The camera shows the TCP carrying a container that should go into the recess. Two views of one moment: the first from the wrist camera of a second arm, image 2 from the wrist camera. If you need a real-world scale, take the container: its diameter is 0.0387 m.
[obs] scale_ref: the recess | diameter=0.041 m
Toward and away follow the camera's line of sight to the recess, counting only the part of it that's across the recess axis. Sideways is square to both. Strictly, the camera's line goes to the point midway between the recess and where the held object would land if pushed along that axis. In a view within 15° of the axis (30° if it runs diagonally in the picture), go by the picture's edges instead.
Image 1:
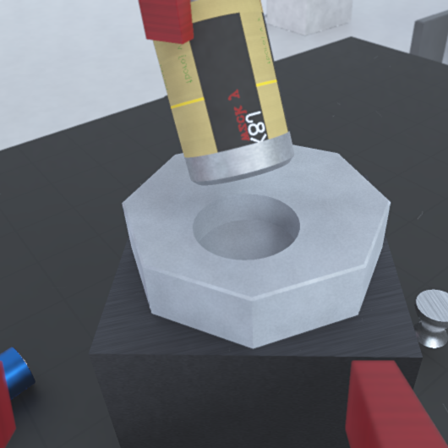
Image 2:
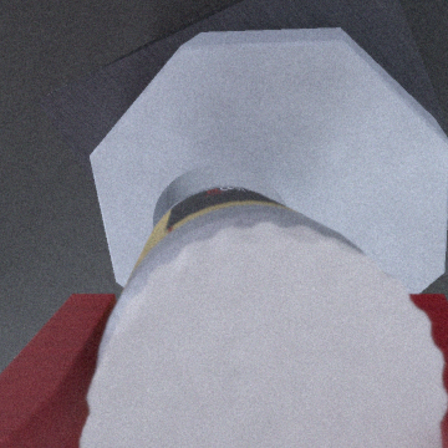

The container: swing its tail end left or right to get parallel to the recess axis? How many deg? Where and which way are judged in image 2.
7° left
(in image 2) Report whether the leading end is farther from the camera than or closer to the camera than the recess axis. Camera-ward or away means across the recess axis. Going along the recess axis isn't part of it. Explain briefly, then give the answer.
Image 2: leading end at (224, 261), recess at (223, 229)
Image 1: leading end at (243, 171), recess at (246, 224)
Let g be the gap along the axis, d the offset away from image 2's camera, and s the offset to the right in image 2
s ≈ 3.0 mm
In image 2 it looks 7.4 mm out along the axis: 0.52 g + 0.85 d - 0.02 s = 7.4
In image 1 it looks 19.2 mm out along the axis: 0.79 g - 0.45 d + 0.42 s = 19.2
Solving: g = 20.5 mm, d = -3.8 mm
=> Closer
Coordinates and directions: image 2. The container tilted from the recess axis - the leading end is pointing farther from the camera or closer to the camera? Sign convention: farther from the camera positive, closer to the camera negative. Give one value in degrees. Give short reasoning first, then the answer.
Leading end at (224, 261)
50 mm back along its center line: (245, 321)
If it were straight, that would be at (169, 432)
The difference has a component of 102.2 px closer to the camera
At about 4.77 px/mm, that's 102.2 / 4.77 = 21.4 mm
Its tail end leans asin(21.4 / 50) = 25° that way, so its leading end points farther from the camera
=> 25
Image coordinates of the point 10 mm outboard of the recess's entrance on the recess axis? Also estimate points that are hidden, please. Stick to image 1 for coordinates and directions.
(245, 202)
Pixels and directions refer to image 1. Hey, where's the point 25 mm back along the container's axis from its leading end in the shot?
(226, 103)
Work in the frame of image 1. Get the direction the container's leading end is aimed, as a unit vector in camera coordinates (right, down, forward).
[0.24, 0.94, 0.23]
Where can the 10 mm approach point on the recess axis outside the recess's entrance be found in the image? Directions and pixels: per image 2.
(216, 248)
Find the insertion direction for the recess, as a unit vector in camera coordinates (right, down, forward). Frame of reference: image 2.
[0.00, -0.36, 0.93]
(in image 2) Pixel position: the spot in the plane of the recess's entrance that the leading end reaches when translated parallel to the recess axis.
(236, 221)
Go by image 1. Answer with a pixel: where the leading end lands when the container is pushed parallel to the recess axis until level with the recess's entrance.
(244, 216)
